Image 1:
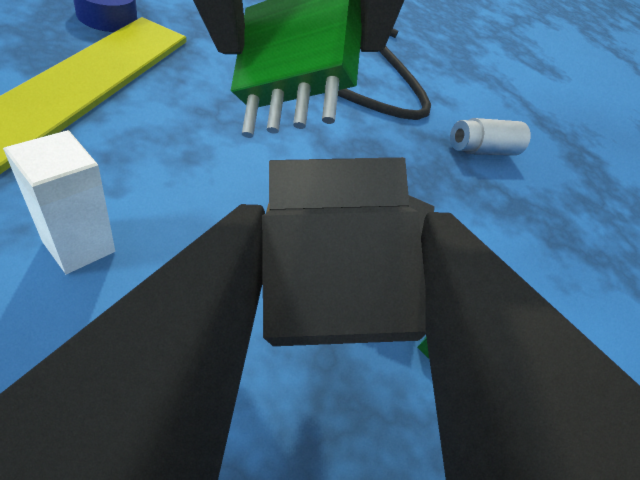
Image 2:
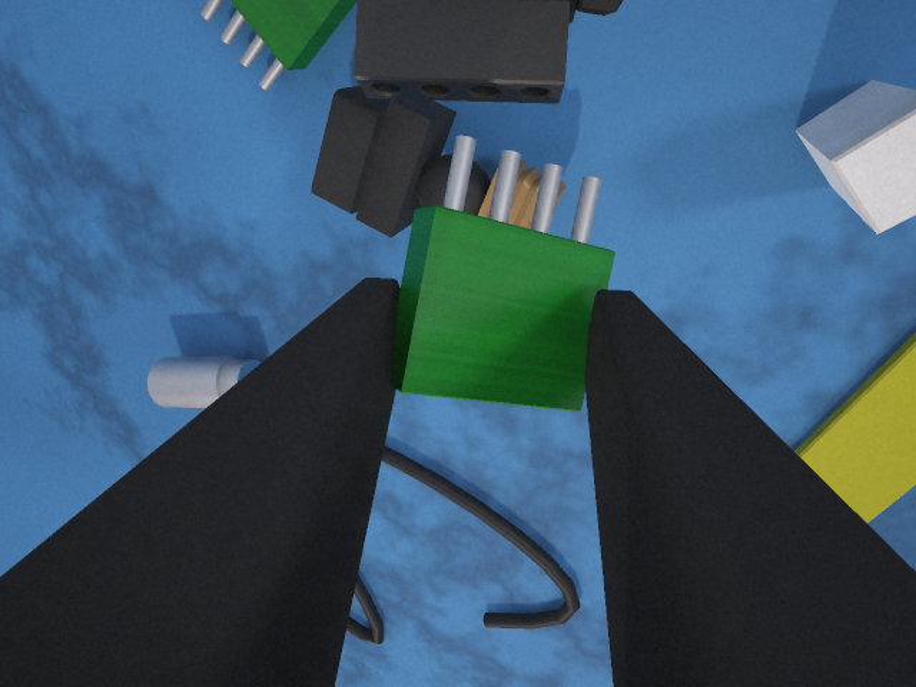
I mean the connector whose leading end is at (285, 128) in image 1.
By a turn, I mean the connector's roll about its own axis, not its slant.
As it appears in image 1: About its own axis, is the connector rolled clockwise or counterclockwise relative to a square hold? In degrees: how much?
28 degrees counterclockwise
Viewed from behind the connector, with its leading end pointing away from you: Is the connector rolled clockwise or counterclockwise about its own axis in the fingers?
clockwise
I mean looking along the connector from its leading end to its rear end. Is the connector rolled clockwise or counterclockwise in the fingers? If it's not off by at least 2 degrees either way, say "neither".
counterclockwise
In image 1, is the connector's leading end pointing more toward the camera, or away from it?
toward
